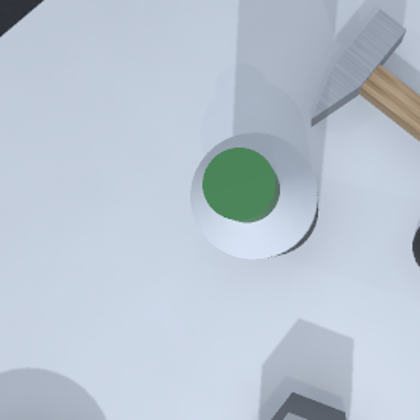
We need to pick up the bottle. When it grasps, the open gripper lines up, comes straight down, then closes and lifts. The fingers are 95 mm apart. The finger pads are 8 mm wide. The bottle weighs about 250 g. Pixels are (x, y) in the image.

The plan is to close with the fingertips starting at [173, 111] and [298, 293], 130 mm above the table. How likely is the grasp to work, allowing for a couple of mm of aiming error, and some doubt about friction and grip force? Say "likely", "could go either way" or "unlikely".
could go either way
